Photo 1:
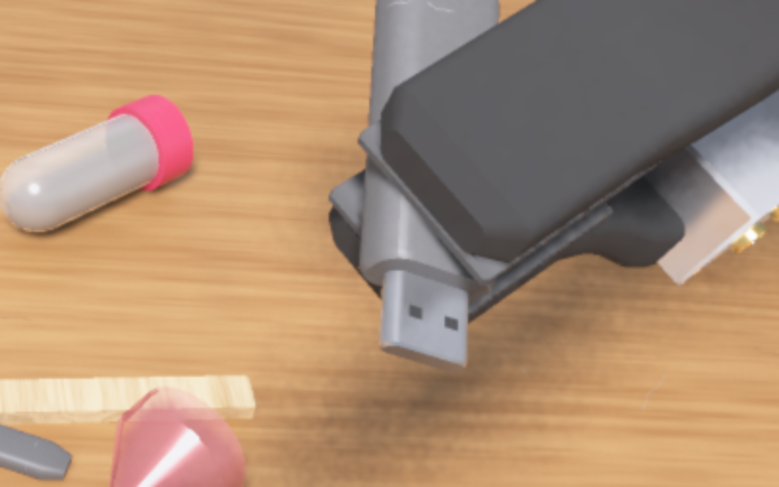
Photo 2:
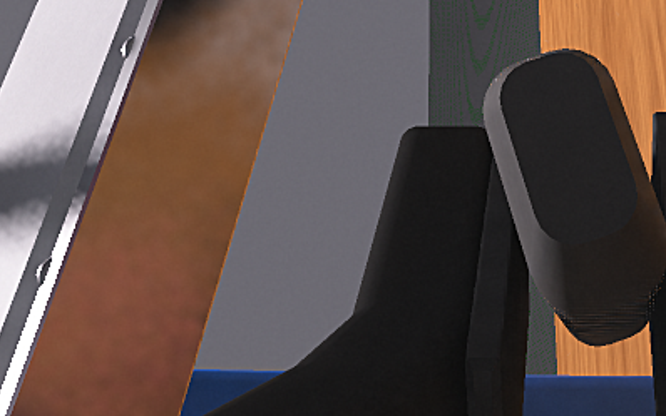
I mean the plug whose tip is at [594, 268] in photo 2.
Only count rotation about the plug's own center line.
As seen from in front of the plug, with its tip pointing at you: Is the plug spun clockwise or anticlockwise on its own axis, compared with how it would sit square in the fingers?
clockwise
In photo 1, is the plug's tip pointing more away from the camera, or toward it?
toward
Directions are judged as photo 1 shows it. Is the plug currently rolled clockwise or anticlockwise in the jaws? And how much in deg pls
clockwise, 19°
